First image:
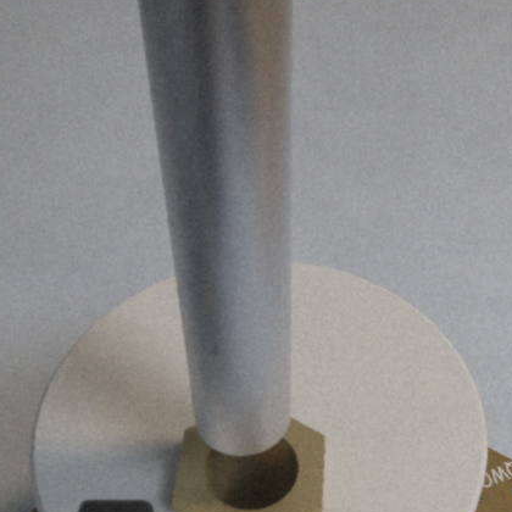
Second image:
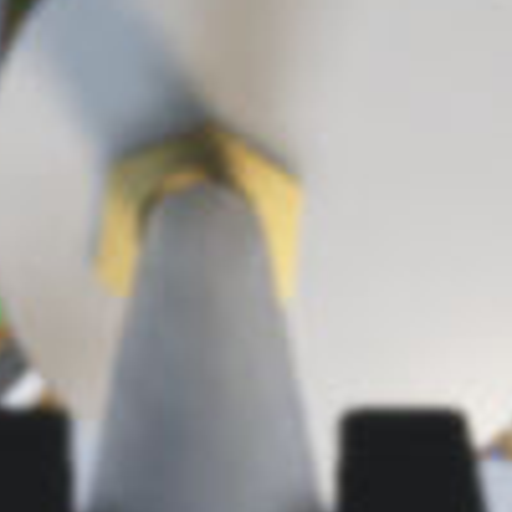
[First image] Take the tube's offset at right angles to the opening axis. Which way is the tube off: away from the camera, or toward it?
away

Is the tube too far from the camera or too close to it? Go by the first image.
Too far from the camera, by 1 mm.

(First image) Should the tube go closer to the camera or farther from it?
Closer

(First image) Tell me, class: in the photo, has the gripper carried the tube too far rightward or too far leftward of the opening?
It has carried it too far leftward.

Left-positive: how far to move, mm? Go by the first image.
-1 mm

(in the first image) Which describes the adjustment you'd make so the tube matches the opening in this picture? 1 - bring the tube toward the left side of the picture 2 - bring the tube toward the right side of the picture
2
